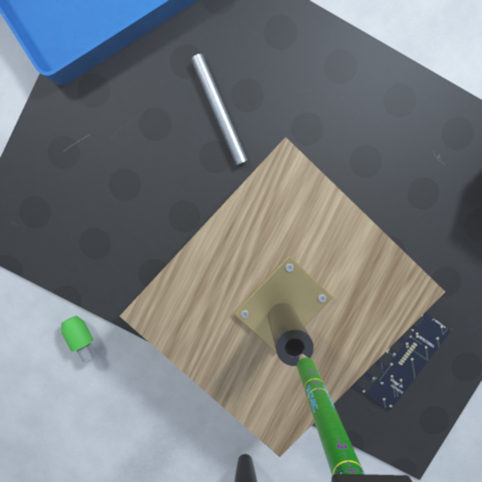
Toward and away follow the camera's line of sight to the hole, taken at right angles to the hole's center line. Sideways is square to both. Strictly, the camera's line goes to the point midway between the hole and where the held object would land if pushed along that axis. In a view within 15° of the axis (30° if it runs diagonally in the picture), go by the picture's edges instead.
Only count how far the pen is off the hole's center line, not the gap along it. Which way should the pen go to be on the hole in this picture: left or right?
left

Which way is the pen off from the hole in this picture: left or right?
right

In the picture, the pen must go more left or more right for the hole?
More left

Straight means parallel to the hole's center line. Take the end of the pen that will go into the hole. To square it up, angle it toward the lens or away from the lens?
Toward the lens

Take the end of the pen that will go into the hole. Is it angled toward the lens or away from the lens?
Away from the lens

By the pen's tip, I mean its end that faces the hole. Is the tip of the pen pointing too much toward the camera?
No

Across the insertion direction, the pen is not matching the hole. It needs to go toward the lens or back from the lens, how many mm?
Toward the lens, 3 mm.

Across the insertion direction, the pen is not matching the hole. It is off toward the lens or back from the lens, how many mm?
Back from the lens, 3 mm.
